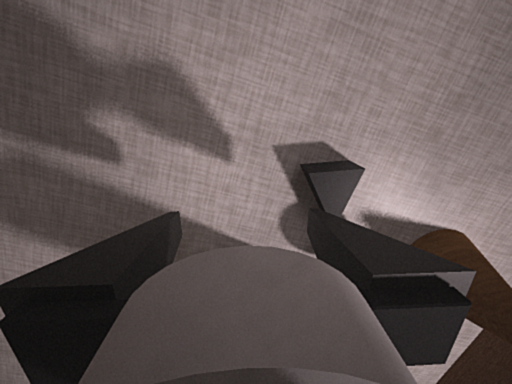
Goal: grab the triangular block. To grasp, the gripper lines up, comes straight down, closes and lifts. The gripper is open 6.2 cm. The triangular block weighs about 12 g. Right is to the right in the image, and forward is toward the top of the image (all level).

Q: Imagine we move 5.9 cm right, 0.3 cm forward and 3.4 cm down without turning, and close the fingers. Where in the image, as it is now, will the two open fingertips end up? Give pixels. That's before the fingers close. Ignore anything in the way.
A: [288, 191] and [384, 189]

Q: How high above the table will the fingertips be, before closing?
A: 1.2 cm

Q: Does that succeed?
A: Yes

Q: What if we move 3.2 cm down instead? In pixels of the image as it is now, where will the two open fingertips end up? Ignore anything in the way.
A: [194, 198] and [294, 196]
